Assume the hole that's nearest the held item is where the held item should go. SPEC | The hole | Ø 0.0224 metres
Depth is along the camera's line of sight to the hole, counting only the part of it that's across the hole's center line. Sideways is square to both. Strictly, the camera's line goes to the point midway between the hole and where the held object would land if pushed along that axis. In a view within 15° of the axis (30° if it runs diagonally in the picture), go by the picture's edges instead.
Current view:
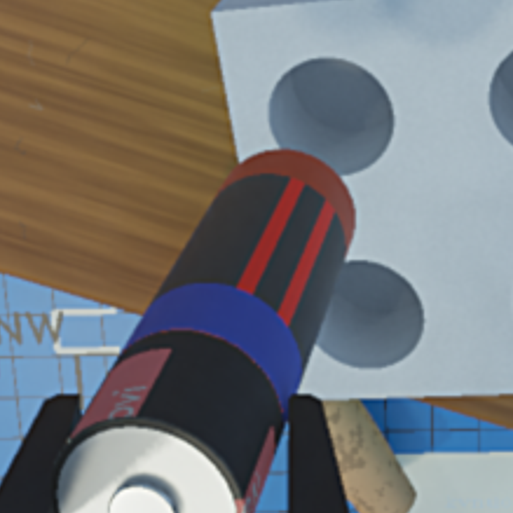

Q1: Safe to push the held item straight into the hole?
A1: Yes. It's lined up and straight, so push it straight in.

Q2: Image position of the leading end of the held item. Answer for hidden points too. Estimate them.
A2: (287, 213)

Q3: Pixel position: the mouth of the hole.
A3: (330, 117)

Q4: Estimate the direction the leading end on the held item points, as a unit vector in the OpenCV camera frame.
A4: [0.20, -0.28, 0.94]

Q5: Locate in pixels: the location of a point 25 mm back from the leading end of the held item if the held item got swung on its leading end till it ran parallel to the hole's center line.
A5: (249, 297)

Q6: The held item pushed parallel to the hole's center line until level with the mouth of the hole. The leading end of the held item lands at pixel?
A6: (329, 119)
